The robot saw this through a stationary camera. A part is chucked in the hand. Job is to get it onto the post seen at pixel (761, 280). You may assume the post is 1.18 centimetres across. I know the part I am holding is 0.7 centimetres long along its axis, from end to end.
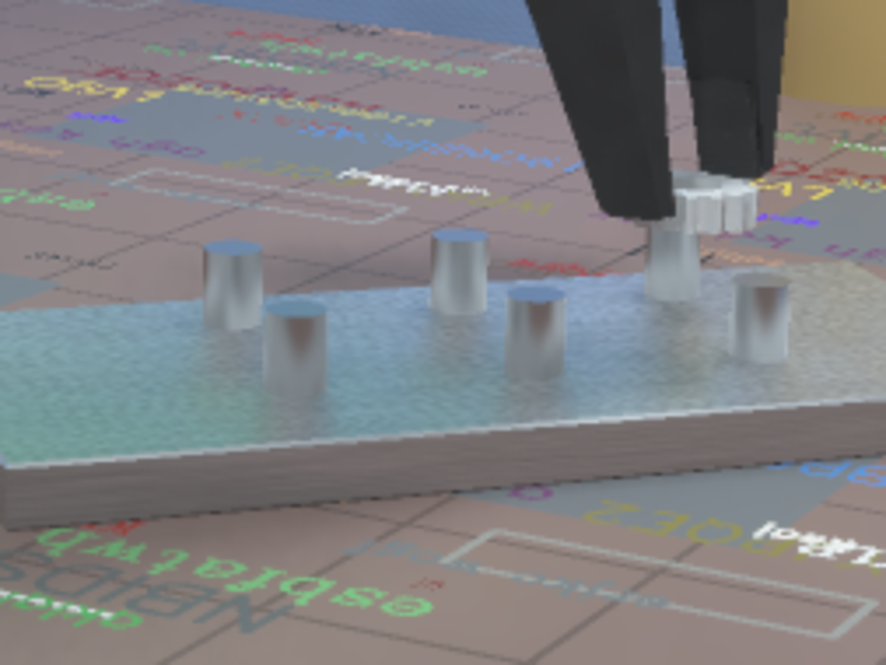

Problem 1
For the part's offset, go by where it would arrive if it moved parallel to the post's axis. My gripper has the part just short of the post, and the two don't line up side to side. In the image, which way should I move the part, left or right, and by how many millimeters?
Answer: Right, 15.4 mm
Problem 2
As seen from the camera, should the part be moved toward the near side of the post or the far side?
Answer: far
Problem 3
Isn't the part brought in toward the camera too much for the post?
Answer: Yes
